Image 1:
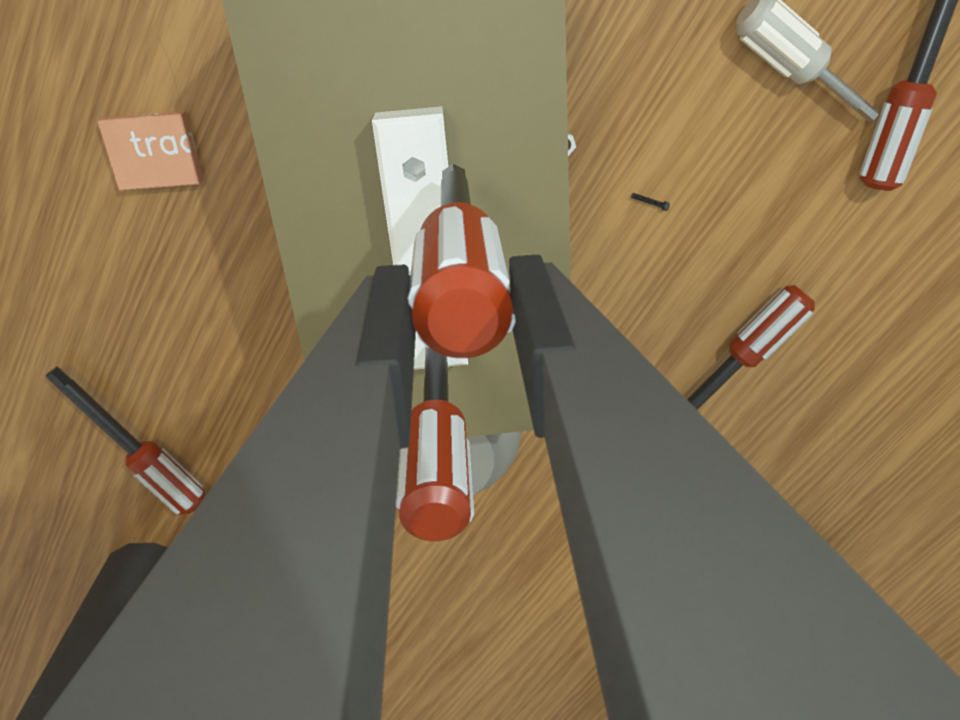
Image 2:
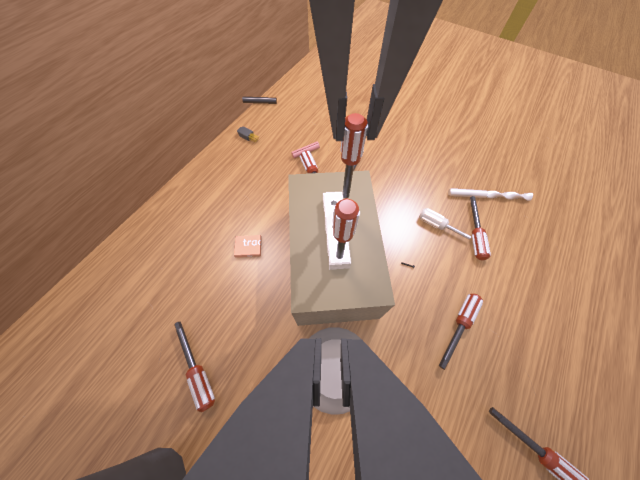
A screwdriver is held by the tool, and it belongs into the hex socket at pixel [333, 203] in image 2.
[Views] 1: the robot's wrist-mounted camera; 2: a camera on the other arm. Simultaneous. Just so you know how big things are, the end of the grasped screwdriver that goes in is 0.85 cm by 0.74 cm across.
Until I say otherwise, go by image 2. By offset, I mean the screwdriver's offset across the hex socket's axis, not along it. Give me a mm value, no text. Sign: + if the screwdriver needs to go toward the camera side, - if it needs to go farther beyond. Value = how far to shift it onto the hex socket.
2.3
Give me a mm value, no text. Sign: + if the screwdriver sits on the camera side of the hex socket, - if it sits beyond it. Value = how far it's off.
-2.3
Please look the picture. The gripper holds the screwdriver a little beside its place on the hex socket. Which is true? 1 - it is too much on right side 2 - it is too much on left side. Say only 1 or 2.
1
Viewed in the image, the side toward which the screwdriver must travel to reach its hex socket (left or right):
Left
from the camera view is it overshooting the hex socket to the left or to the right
to the right
